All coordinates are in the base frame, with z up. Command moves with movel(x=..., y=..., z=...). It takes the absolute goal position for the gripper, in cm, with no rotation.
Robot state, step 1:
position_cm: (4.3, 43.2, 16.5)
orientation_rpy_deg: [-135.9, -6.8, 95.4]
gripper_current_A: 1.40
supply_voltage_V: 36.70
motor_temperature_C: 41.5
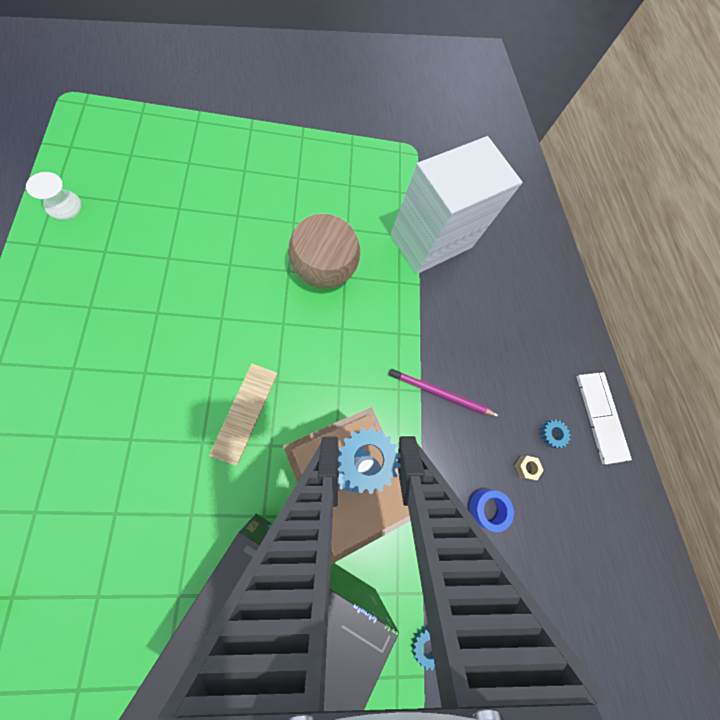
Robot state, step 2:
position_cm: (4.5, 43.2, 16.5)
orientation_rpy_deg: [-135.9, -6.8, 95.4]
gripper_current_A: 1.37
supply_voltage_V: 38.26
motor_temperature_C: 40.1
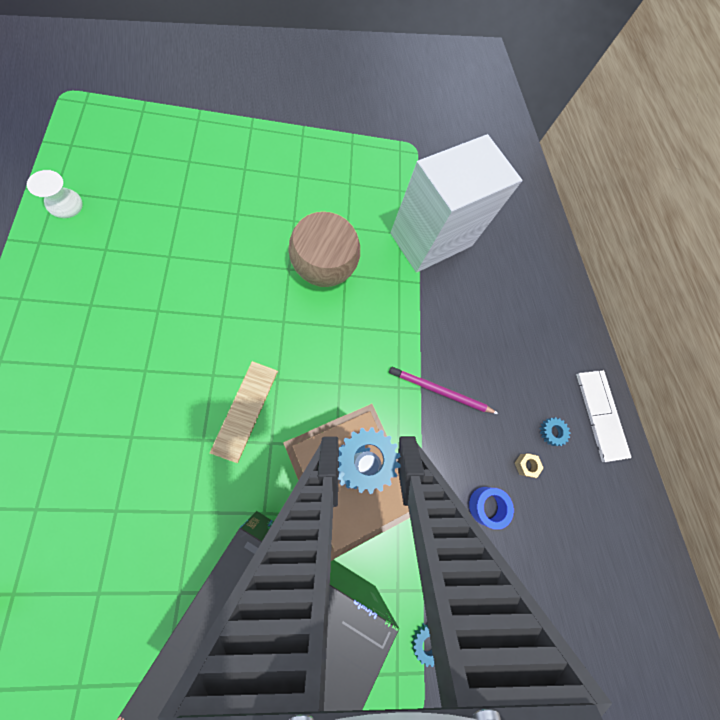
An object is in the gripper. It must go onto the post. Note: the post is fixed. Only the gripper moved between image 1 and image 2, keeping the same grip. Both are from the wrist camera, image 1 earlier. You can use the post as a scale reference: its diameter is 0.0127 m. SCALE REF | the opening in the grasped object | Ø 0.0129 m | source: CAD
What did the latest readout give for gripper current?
1.37 A

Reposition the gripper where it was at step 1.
movel(x=4.3, y=43.2, z=16.5)

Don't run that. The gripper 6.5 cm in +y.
movel(x=4.5, y=49.7, z=16.5)
